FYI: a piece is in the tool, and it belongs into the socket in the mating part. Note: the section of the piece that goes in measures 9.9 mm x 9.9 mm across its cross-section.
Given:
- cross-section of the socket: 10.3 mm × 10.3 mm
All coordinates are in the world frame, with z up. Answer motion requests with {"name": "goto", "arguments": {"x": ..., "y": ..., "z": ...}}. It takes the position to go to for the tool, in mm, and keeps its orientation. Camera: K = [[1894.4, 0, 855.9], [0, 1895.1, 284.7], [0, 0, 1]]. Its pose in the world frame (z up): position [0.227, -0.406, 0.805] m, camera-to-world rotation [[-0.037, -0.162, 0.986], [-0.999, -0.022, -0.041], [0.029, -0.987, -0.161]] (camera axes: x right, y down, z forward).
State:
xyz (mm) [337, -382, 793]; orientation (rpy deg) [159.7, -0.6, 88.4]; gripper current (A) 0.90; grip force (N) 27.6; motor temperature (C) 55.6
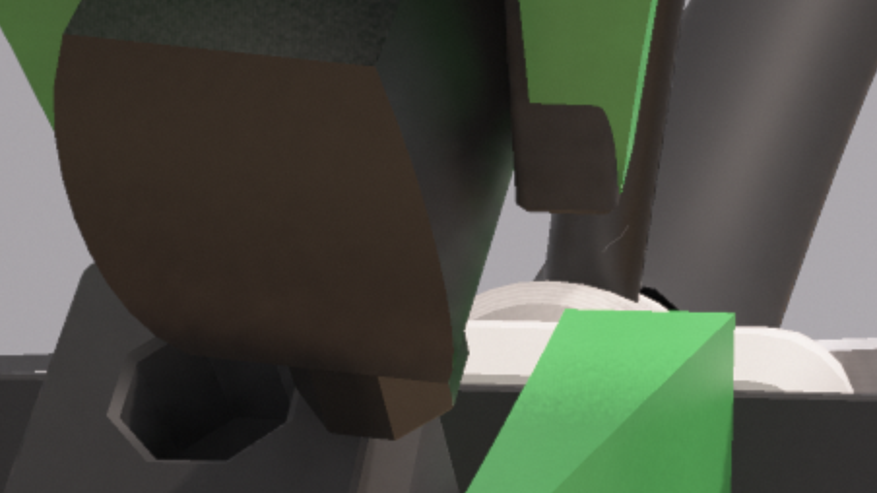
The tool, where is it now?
[337, -382, 793]

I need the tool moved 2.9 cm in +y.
{"name": "goto", "arguments": {"x": 337, "y": -353, "z": 793}}

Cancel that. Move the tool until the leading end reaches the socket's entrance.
{"name": "goto", "arguments": {"x": 337, "y": -371, "z": 792}}
